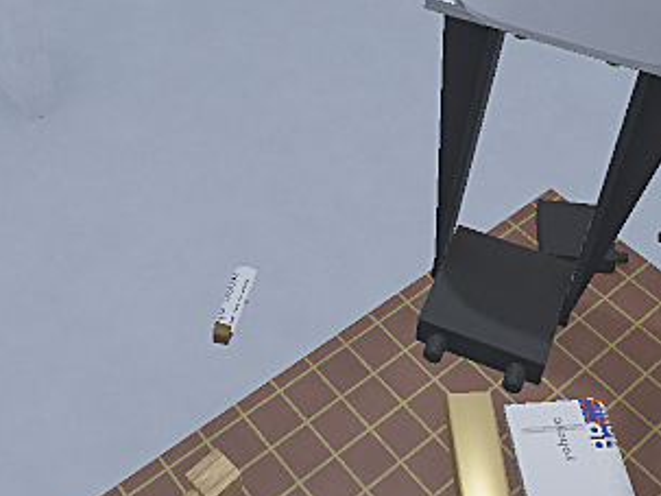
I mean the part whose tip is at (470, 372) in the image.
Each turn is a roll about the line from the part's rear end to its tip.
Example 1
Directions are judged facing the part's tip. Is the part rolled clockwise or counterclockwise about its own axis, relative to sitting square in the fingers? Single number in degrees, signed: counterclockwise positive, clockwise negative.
1
